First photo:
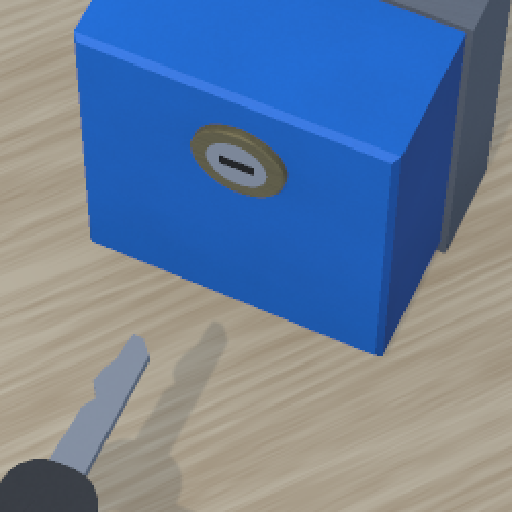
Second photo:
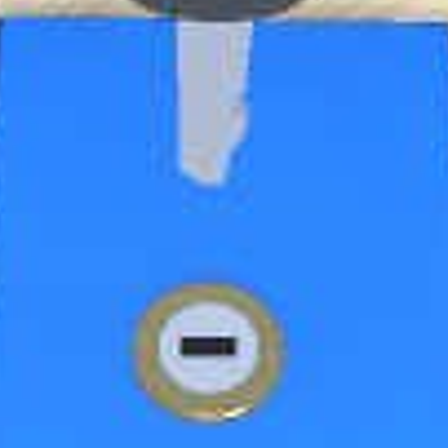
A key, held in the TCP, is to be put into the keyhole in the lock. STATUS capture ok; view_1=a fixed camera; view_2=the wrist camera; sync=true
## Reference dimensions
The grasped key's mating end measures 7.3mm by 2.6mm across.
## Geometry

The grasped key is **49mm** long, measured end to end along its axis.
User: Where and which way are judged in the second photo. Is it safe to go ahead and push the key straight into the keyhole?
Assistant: Yes. It's lined up and straight, so push it straight in.
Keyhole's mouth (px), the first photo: [236, 165]
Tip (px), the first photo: [138, 339]
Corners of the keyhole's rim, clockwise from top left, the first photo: [218, 154], [254, 168], [253, 176], [218, 162]
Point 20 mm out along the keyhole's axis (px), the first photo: [192, 243]
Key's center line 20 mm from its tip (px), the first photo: [92, 423]
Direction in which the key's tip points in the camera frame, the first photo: [0.43, -0.76, 0.48]
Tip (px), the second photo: [213, 175]
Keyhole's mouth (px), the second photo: [208, 347]
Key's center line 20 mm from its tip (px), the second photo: [214, 70]
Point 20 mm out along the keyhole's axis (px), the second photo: [210, 276]
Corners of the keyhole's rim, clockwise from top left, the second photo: [180, 337], [237, 338], [237, 357], [179, 357]
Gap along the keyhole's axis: 43.7 mm
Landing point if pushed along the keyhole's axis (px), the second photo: [209, 347]
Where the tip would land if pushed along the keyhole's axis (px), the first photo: [235, 165]
